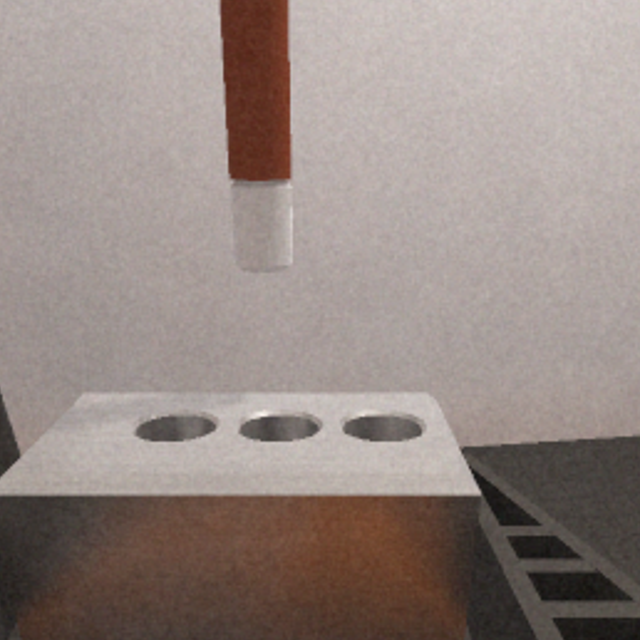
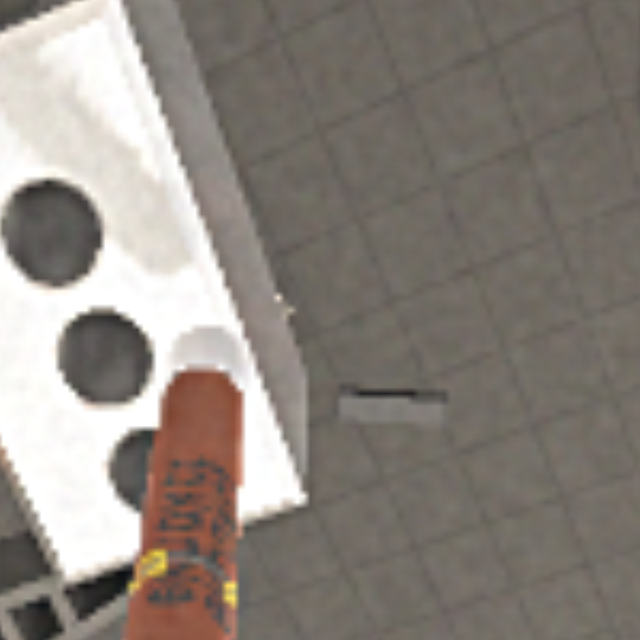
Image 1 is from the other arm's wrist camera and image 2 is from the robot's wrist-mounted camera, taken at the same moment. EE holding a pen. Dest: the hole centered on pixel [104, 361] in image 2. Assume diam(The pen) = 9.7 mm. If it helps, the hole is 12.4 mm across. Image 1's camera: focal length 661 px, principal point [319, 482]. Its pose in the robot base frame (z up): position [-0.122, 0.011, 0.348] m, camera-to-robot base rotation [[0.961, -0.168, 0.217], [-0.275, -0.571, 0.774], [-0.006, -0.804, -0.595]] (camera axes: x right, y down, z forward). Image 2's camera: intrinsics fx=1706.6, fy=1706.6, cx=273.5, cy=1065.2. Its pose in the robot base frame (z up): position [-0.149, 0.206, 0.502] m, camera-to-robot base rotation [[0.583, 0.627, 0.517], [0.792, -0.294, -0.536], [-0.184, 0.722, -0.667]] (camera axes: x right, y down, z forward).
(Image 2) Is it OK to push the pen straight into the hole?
No. Move the pen 12 mm left and 11 mm to the far side. Then push it straight in.
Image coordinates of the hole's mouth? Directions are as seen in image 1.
[278, 424]
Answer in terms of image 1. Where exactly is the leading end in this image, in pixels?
[263, 269]
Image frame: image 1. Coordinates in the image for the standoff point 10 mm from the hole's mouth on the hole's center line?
[277, 362]
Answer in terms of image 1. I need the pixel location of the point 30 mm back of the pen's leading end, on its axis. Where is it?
[255, 52]
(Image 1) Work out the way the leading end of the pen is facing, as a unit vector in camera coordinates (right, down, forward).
[0.00, 0.90, 0.44]
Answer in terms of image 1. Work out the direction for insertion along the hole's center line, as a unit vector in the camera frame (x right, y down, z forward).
[0.00, 0.90, 0.44]
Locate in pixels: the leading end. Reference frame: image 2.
[208, 362]
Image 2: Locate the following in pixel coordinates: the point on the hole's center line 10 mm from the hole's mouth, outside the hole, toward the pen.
[97, 393]
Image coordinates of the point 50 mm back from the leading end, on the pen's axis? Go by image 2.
[185, 571]
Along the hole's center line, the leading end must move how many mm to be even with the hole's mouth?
21 mm
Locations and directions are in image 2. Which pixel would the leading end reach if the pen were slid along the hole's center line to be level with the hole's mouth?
[215, 295]
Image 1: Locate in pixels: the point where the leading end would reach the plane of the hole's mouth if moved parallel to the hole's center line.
[268, 391]
